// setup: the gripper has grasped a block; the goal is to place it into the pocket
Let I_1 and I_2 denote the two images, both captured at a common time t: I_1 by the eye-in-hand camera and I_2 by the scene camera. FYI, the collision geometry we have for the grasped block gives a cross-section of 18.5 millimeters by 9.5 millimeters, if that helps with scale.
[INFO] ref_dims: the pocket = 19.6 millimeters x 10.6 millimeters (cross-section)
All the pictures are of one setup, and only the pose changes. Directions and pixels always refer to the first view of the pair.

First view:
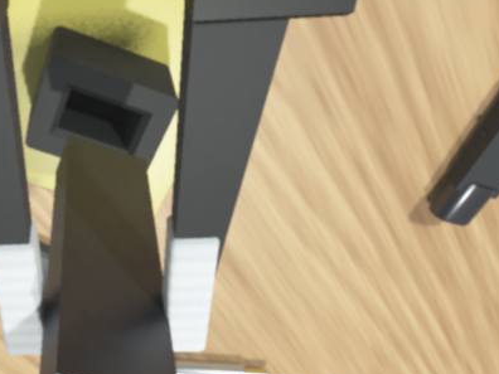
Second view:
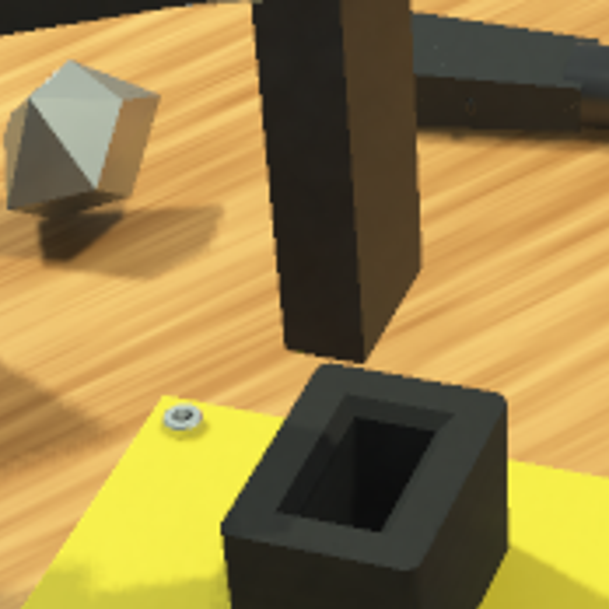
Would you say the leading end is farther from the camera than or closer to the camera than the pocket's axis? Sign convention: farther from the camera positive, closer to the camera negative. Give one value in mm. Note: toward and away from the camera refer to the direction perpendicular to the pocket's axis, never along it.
0
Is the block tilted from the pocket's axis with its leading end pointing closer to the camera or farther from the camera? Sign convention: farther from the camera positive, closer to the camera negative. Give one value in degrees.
0
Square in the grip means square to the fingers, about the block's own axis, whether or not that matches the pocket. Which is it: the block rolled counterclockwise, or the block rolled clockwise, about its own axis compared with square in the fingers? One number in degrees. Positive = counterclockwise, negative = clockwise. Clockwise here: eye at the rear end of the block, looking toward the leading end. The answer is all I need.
-22
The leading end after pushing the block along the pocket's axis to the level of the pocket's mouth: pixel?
(99, 123)

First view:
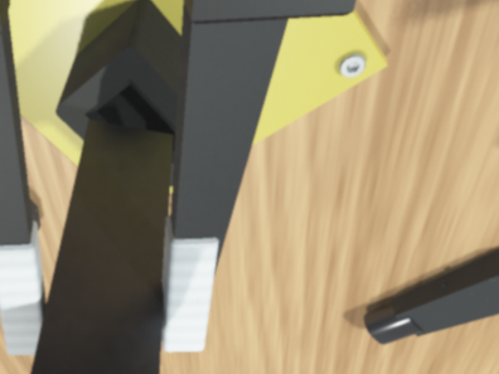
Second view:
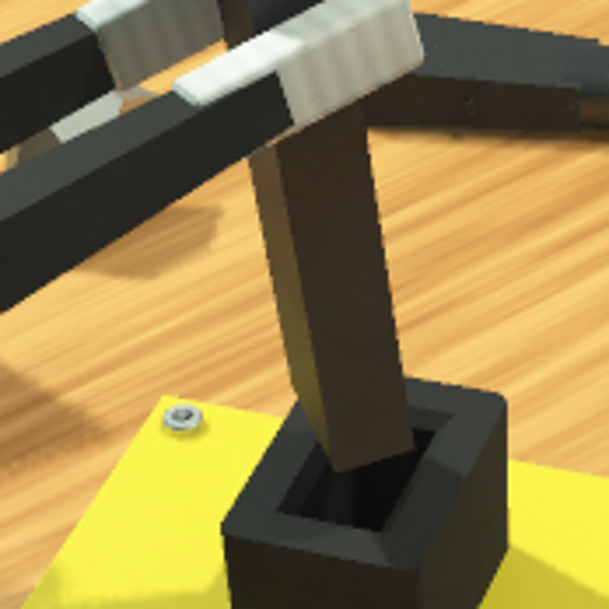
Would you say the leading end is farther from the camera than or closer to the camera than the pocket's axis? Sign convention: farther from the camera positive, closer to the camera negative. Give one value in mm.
-2
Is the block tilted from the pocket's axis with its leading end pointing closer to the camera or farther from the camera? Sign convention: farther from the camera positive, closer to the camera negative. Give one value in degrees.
4
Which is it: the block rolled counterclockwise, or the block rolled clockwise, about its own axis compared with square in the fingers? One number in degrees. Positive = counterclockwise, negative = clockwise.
-10
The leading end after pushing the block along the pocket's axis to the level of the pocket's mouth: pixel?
(131, 122)

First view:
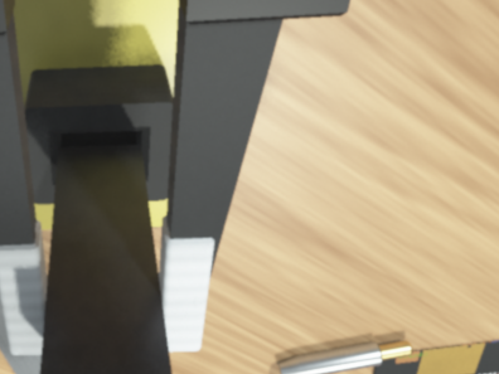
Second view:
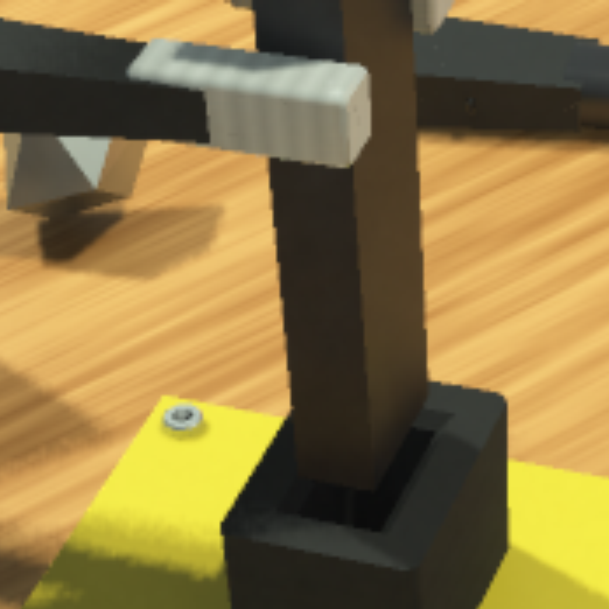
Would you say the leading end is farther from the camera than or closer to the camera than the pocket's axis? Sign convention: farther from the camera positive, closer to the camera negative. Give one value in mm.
0
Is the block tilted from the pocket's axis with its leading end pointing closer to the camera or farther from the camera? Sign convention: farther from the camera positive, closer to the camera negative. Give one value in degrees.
0
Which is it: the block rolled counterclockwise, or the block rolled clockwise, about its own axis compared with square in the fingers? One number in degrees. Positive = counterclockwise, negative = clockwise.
-1
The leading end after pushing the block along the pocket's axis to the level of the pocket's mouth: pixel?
(99, 157)

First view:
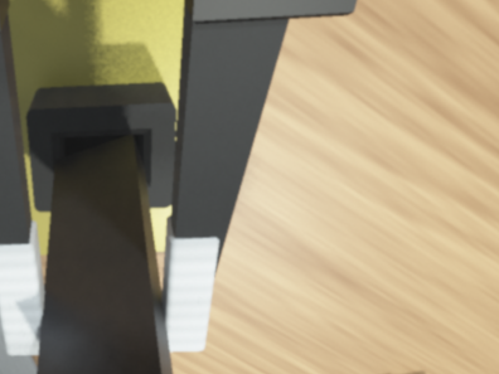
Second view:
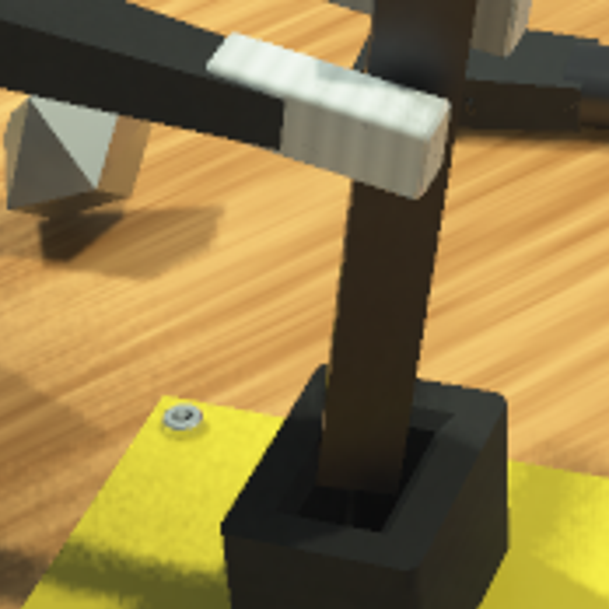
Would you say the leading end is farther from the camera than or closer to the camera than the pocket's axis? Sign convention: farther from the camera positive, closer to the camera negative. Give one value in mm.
0
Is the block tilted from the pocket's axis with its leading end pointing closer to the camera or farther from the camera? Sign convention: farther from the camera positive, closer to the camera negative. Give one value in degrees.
-10
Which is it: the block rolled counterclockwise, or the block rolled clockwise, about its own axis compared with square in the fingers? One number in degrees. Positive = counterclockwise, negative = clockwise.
18
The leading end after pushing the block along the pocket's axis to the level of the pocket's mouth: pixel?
(100, 159)

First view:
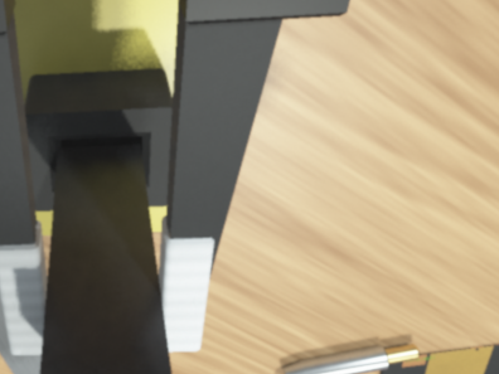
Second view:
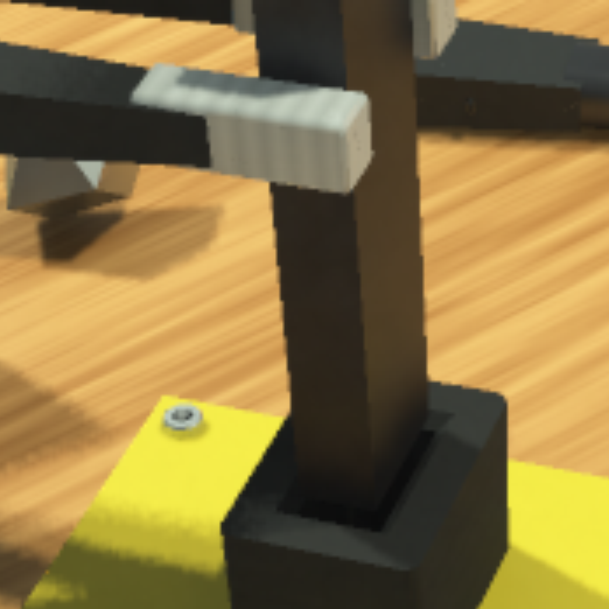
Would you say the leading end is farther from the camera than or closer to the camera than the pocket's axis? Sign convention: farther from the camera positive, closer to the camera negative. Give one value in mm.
0
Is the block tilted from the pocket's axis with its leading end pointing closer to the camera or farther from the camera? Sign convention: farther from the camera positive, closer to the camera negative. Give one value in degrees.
0
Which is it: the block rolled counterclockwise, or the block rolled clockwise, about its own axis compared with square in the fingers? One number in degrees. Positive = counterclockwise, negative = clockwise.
0
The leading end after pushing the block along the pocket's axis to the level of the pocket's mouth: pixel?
(99, 163)

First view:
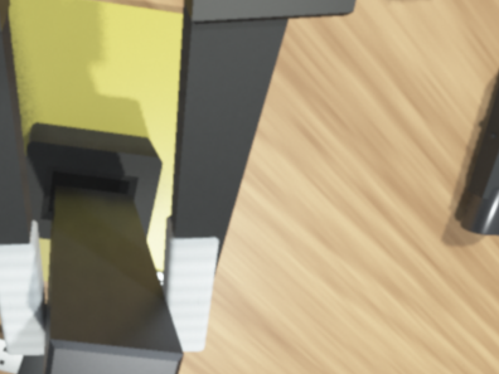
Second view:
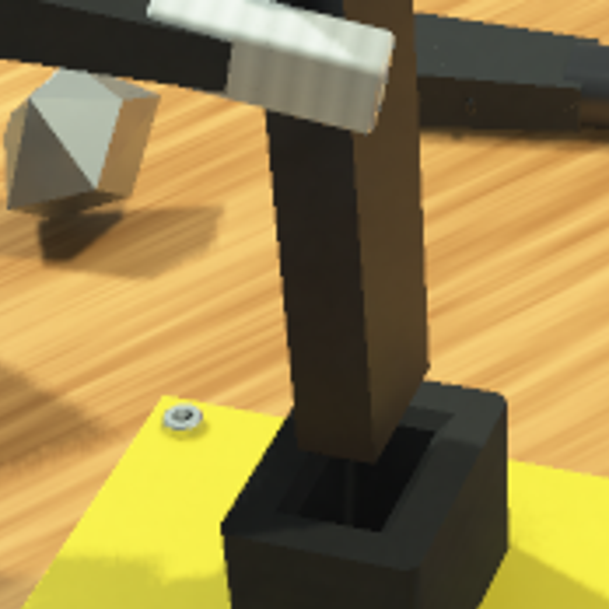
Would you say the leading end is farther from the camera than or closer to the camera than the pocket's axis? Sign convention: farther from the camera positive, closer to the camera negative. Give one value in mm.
0
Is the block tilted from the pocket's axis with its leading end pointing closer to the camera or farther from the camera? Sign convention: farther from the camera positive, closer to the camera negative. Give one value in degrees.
0
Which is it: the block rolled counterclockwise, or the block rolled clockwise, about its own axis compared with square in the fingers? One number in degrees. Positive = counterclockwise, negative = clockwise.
-11
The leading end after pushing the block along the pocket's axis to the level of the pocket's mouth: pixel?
(89, 199)
